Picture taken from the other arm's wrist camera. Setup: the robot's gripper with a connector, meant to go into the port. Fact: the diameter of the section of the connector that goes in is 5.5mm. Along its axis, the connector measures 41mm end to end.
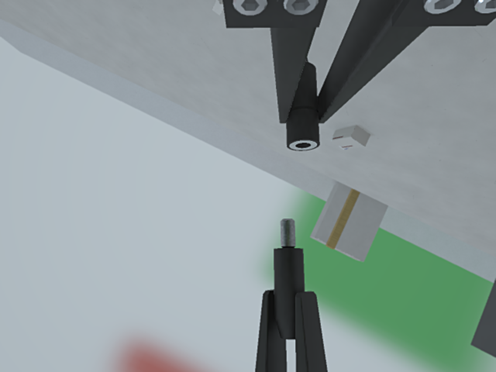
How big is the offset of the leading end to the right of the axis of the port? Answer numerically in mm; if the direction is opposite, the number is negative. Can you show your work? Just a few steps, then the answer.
Leading end at (287,219), port at (303,145)
Gap along the axis ≈ 27.1 mm
Pushed straight in, it lands at (285,151)
Its miss has a component of 17.4 px to the left
Scale that way ≈ 2.61 px/mm
Offset = 17.4 / 2.61 = 6.7 mm
=> -6.7
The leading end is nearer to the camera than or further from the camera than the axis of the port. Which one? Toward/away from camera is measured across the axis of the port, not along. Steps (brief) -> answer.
Leading end at (287,219), port at (303,145)
Gap along the axis ≈ 27.1 mm
Pushed straight in, it lands at (285,151)
Its miss has a component of 5.0 px further from the camera
Scale that way ≈ 0.89 px/mm
Offset = 5.0 / 0.89 = 5.6 mm
=> Further
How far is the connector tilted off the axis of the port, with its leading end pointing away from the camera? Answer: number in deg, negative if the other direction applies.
+1
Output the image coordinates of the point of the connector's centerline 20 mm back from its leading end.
(289,274)
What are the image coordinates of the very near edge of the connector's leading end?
(287,218)
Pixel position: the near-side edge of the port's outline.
(303,142)
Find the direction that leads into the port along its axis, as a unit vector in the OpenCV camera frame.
[0.01, -0.97, 0.23]
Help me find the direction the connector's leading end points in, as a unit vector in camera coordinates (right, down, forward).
[0.00, -0.97, 0.25]
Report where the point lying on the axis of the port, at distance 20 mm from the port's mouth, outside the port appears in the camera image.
(305,197)
